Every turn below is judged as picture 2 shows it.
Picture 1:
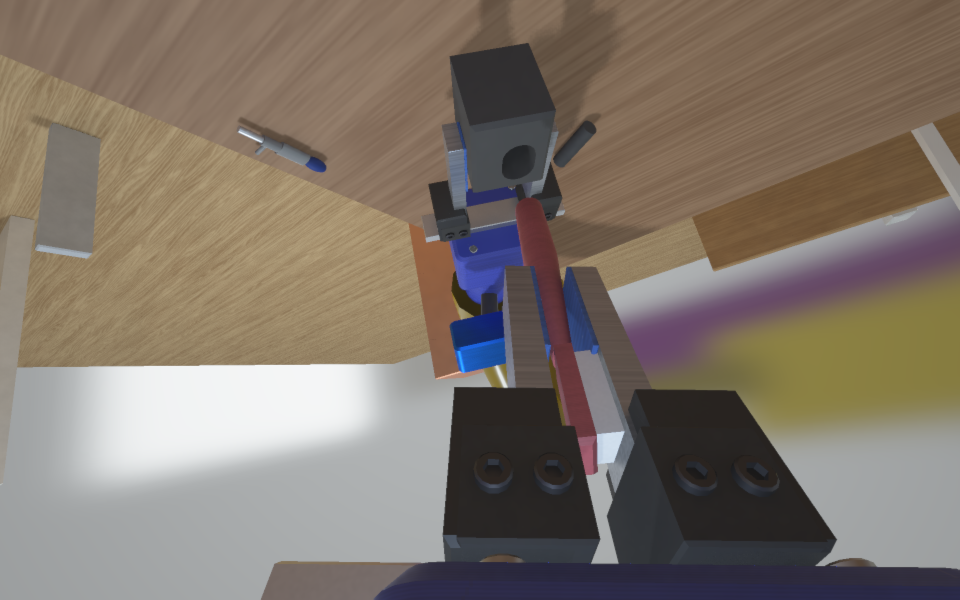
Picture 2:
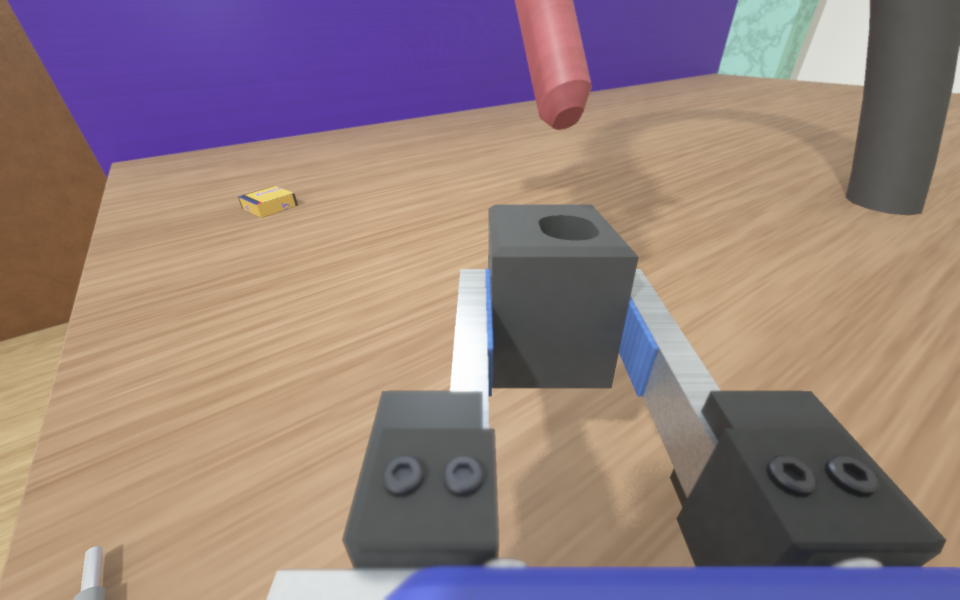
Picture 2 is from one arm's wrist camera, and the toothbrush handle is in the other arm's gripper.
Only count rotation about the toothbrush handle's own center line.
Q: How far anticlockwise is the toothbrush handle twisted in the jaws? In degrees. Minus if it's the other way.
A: -10.9
